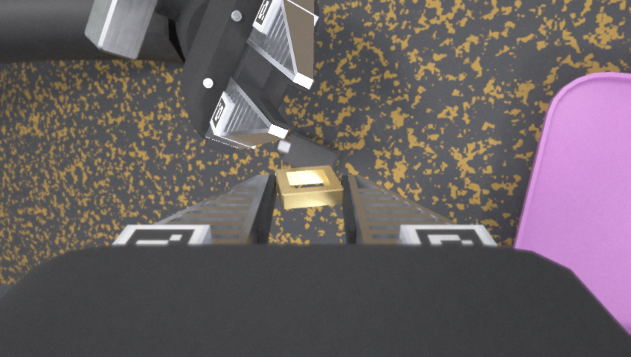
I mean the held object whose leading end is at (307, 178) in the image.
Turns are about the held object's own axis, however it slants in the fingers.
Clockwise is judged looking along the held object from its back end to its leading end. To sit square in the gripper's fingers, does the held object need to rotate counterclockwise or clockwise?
counterclockwise
